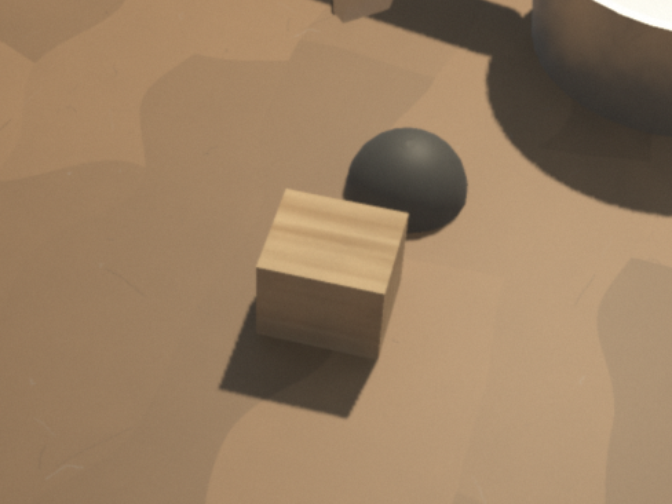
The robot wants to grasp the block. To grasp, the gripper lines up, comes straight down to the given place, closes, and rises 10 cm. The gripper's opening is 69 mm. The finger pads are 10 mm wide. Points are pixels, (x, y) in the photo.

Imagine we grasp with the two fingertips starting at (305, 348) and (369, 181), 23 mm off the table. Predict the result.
It's held firmly, and lifts cleanly.
